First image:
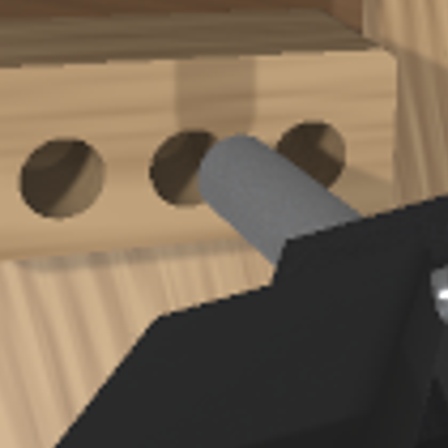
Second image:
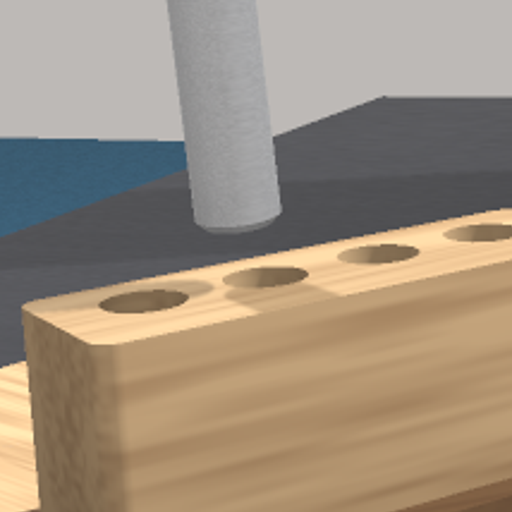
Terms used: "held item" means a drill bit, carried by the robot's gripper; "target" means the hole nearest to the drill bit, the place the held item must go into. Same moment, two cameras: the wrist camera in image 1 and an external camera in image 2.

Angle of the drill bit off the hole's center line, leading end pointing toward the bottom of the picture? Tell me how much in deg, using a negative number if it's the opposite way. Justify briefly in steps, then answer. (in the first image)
Leading end at (234, 172)
20 mm back along its center line: (282, 212)
If it were straight, that would be at (274, 215)
The difference has a component of 1.9 px toward the top of the picture
At about 6.84 px/mm, that's 1.9 / 6.84 = 0.3 mm
Its tail end leans asin(0.3 / 20) = 1° that way, so its leading end points toward the bottom of the picture
=> 1
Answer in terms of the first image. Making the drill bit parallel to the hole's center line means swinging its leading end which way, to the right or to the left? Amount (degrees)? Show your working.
Leading end at (234, 172)
20 mm back along its center line: (282, 212)
If it were straight, that would be at (274, 215)
The difference has a component of 9.1 px to the right
At about 7.05 px/mm, that's 9.1 / 7.05 = 1.3 mm
Its tail end leans asin(1.3 / 20) = 4° that way, so its leading end points to the left
=> 4° right
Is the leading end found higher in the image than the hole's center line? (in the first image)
Yes
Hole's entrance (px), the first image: (190, 168)
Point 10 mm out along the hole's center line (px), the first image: (207, 188)
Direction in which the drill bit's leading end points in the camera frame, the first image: [-0.49, -0.15, 0.86]
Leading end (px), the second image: (239, 223)
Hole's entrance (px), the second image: (265, 276)
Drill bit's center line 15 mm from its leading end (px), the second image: (226, 120)
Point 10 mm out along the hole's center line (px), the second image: (260, 208)
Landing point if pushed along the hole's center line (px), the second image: (243, 284)
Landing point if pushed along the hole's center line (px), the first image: (219, 155)
